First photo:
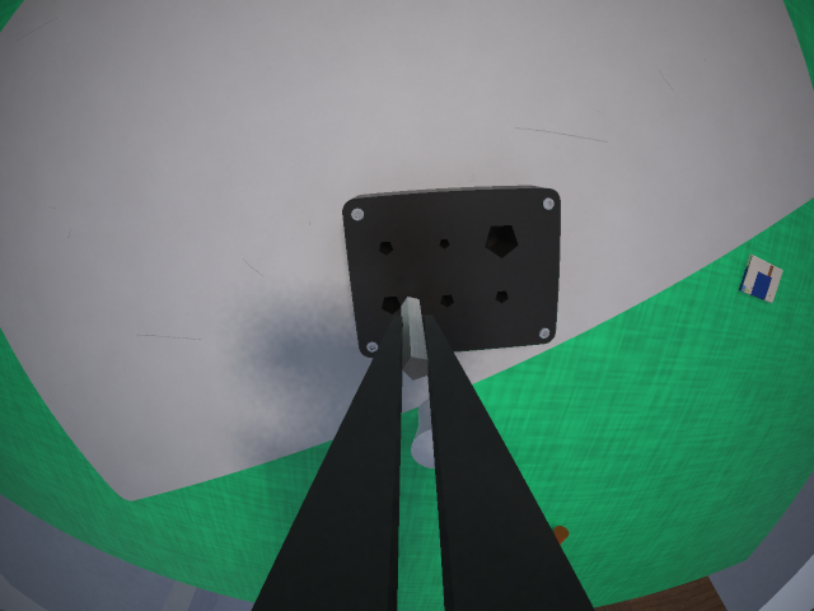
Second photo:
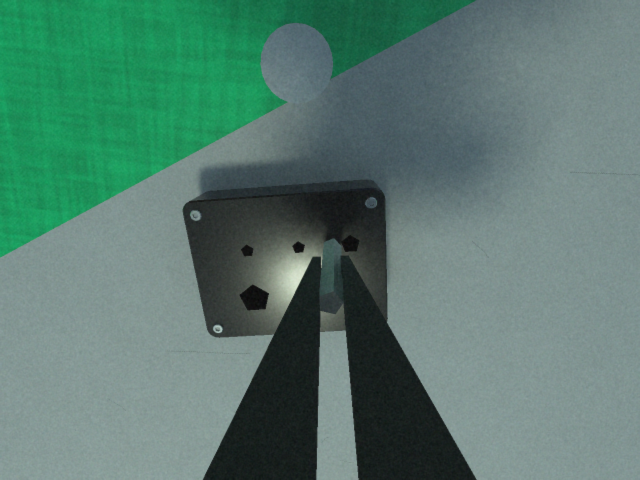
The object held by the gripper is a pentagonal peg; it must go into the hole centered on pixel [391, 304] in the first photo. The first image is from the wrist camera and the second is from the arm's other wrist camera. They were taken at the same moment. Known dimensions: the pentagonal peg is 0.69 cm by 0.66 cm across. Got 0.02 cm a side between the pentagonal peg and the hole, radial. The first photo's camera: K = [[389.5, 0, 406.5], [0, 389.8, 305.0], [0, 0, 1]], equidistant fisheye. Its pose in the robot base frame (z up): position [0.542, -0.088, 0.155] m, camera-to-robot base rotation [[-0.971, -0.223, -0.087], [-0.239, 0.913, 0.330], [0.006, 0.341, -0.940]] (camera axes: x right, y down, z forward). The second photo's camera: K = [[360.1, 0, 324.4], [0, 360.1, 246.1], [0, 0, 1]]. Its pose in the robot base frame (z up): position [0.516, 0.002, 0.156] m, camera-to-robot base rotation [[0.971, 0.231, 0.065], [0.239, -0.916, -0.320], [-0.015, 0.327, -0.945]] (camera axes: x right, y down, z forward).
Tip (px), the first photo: (411, 305)
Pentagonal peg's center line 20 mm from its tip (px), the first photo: (413, 327)
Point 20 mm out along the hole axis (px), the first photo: (389, 326)
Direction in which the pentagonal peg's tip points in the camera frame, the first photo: [-0.02, -0.34, 0.94]
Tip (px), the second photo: (331, 246)
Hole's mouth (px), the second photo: (350, 244)
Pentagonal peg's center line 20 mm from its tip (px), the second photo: (331, 266)
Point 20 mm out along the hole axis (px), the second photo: (353, 262)
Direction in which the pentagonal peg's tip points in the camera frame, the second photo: [0.03, -0.33, 0.94]
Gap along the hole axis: 2 mm
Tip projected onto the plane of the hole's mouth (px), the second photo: (331, 245)
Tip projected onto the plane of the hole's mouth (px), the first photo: (411, 303)
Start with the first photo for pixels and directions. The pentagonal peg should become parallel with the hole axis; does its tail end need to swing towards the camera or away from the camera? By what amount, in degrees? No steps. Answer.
0°
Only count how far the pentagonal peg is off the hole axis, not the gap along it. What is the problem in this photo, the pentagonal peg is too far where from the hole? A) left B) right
B
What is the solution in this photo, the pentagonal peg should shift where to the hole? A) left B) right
A
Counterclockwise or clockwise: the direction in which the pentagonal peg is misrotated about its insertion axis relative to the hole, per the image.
clockwise
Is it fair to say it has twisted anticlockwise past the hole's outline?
No
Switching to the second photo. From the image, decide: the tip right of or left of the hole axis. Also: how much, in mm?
7 mm left
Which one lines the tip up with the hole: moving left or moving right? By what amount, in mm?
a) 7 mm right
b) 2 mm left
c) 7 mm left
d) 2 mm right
a
